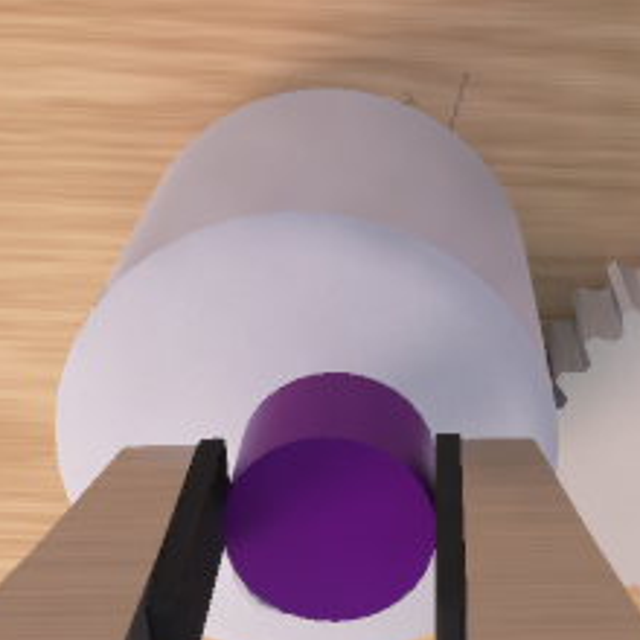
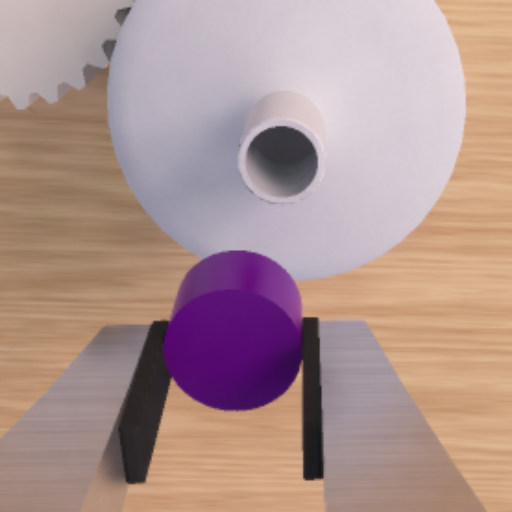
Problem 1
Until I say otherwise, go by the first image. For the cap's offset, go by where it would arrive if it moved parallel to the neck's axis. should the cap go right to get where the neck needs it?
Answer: no

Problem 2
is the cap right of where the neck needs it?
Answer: yes

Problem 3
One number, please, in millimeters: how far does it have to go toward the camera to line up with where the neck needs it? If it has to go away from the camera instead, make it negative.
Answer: -17.0 mm

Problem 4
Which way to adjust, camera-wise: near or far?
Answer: Far.
